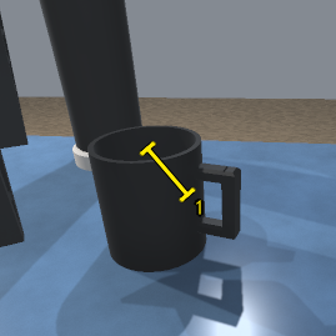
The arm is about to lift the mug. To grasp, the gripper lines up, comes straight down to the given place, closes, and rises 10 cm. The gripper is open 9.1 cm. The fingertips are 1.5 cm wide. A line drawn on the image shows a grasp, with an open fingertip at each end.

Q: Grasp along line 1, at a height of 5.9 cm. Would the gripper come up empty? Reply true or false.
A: false
